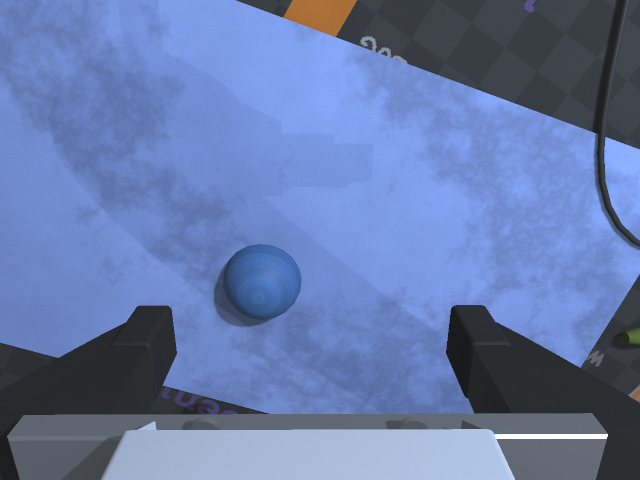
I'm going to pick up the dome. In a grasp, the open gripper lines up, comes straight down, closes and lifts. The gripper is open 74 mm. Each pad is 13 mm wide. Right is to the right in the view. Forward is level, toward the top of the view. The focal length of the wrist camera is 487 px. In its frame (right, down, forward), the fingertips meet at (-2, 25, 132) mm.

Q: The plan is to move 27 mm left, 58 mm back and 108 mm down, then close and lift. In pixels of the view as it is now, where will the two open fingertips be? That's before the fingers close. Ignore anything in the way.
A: (191, 316) and (333, 316)

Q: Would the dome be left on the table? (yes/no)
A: yes
